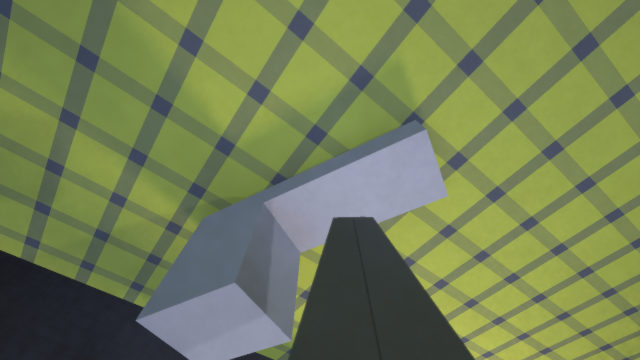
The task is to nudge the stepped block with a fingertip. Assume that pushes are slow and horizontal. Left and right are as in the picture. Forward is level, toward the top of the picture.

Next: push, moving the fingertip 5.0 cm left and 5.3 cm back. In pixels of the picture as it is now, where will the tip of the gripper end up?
(240, 313)

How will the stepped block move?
It slides along with almost no turn.

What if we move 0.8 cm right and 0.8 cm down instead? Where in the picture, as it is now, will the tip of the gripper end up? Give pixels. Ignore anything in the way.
(370, 214)

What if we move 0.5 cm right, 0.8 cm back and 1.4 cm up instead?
(369, 270)

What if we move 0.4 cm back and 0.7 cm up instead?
(353, 247)

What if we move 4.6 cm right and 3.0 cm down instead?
(442, 186)

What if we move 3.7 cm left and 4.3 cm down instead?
(273, 173)

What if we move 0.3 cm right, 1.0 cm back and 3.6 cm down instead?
(349, 197)

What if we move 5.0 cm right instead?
(484, 228)
